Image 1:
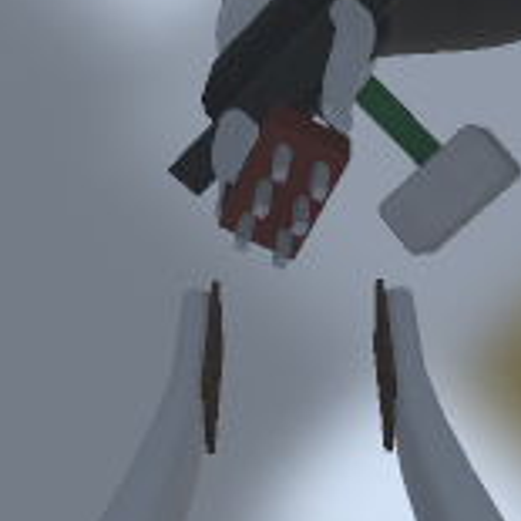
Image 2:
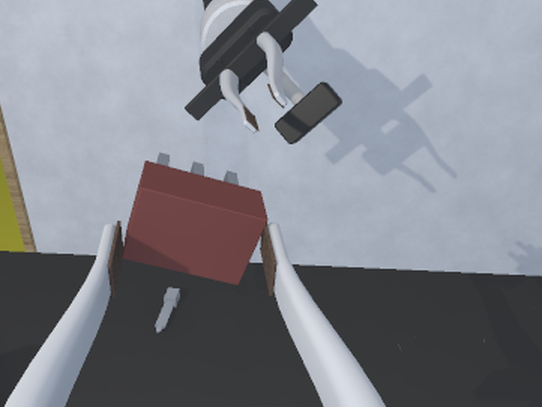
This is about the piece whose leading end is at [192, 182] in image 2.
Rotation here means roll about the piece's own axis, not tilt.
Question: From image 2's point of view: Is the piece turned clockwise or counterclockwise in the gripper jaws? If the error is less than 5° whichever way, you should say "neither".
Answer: Clockwise
